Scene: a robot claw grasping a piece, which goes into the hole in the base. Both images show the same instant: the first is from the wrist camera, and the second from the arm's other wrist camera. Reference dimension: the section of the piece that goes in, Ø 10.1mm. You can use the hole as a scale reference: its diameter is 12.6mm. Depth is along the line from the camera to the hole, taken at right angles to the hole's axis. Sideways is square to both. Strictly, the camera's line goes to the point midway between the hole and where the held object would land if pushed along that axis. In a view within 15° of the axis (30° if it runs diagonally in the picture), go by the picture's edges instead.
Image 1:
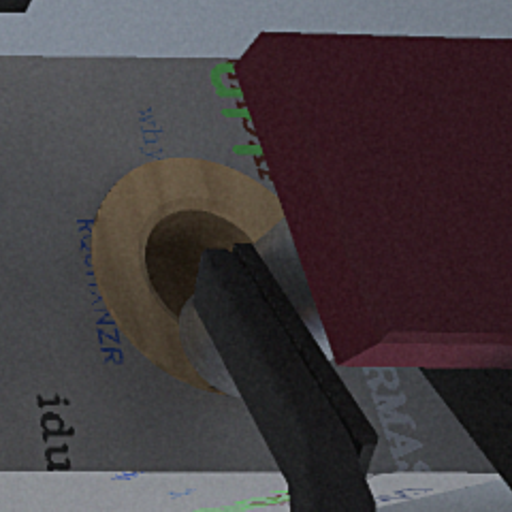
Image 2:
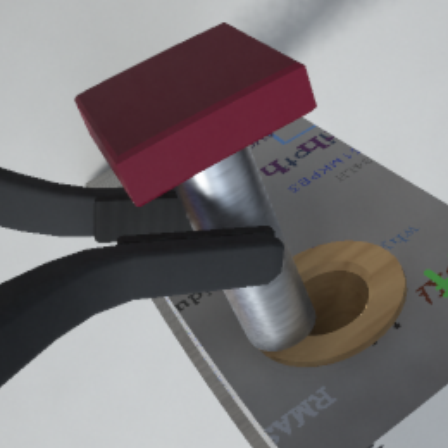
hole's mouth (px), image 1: x=211, y=266
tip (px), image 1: x=231, y=341
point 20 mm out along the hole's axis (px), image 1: x=301, y=190
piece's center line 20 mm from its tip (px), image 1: x=336, y=268
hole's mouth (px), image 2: x=324, y=296
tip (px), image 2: x=281, y=323
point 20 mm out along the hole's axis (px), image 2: x=273, y=183
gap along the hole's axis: 0.4 mm
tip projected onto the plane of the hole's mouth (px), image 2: x=282, y=325
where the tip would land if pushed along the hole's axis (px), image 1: x=230, y=342
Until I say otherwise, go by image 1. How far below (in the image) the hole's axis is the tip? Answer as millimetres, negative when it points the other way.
7.2
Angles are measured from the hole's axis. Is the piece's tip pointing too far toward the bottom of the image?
Yes
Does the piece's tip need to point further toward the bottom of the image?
No
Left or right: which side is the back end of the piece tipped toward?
Right
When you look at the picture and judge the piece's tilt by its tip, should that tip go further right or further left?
The tip should go further right.
